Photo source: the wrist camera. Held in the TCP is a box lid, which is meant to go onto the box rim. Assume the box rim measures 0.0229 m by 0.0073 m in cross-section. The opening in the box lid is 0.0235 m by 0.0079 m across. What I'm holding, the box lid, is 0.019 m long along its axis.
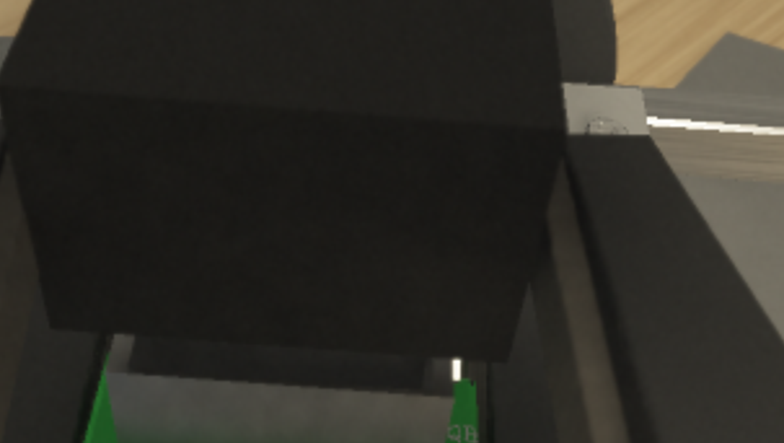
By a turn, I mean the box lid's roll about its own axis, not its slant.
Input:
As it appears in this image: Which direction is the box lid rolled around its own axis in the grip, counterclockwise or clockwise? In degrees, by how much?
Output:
5 degrees clockwise
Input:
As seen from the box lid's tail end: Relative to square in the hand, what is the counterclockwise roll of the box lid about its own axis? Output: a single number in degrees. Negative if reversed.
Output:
-5
